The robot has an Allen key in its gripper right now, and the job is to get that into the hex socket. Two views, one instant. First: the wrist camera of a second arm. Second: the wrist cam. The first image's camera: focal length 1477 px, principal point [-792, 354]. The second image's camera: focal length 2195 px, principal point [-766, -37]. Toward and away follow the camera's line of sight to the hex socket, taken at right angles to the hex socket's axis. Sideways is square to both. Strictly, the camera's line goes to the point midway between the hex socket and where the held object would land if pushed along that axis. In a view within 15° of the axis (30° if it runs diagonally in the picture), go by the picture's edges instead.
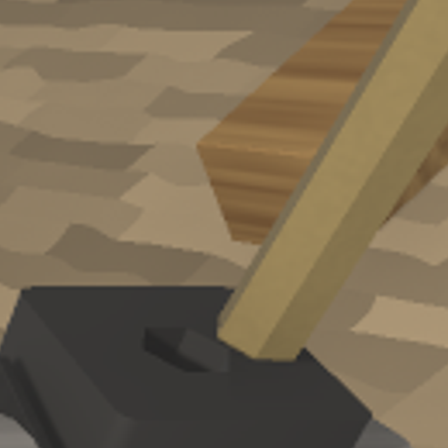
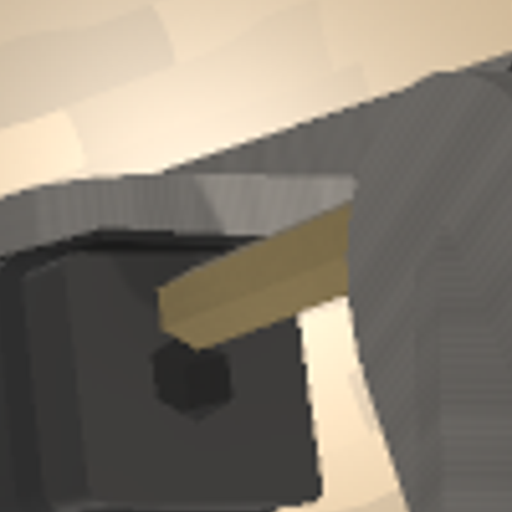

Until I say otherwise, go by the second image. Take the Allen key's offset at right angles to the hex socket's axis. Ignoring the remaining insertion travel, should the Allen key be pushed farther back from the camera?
No.
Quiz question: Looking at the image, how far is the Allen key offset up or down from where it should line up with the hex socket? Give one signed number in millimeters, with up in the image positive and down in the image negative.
+4.4 mm
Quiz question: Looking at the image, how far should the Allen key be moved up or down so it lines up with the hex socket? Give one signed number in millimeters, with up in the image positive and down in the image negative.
-4.4 mm
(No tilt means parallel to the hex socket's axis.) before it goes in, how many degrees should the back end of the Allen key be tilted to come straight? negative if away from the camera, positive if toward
+3°
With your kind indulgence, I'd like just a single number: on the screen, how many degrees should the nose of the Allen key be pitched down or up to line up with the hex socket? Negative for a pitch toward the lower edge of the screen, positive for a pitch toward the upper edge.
+2°
